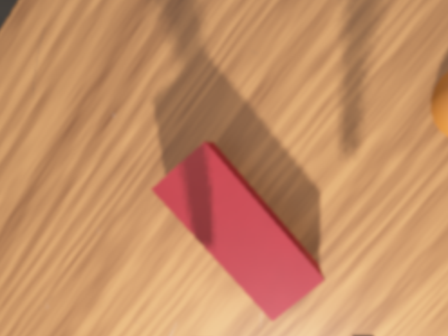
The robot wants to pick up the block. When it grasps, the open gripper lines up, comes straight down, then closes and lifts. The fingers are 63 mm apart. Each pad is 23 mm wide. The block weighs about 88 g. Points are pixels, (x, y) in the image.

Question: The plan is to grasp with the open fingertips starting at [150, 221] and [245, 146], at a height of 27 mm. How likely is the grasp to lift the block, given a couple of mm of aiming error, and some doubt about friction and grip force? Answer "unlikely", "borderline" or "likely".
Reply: borderline
